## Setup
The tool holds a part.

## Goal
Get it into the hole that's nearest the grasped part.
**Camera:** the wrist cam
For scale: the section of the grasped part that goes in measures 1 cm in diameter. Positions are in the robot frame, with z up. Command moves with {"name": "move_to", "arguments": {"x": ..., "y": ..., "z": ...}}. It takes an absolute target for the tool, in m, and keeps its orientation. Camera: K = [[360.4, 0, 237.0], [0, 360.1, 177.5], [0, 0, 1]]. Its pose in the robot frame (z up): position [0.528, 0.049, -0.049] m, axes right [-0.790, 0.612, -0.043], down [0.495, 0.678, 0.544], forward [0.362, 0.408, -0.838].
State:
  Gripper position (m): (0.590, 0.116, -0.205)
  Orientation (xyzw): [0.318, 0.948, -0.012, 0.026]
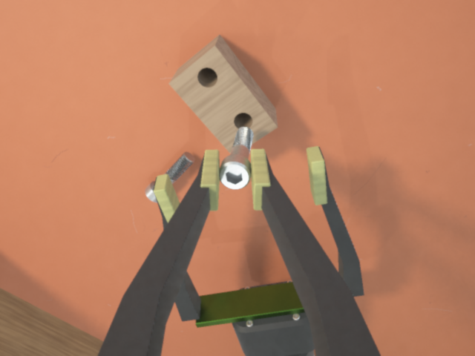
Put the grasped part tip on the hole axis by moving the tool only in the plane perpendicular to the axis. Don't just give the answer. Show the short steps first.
Now at (0.590, 0.116, -0.205)
Move by (0.000, -0.003, 0.000)
x: 0.590 + 0.000 = 0.590
y: 0.116 - 0.003 = 0.113
z: -0.205 + 0.000 = -0.205
So: {"name": "move_to", "arguments": {"x": 0.590, "y": 0.113, "z": -0.205}}

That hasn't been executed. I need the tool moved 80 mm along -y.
{"name": "move_to", "arguments": {"x": 0.590, "y": 0.036, "z": -0.205}}
